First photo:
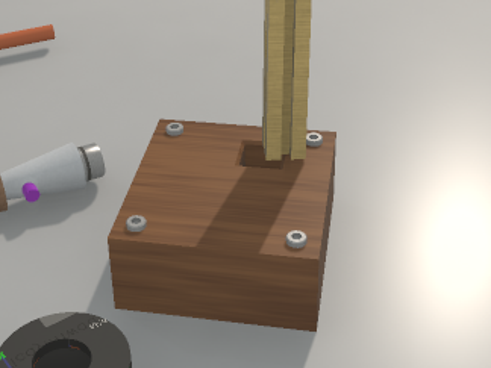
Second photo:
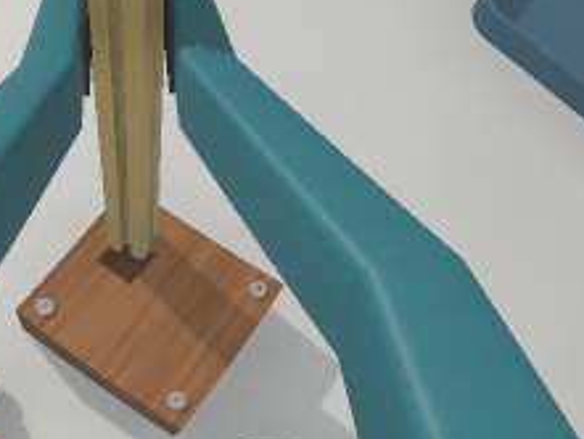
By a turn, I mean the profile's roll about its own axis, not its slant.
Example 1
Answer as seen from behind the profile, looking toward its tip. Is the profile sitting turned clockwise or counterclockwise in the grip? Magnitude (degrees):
Clockwise, 24°
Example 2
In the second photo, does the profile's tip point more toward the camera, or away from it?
Away
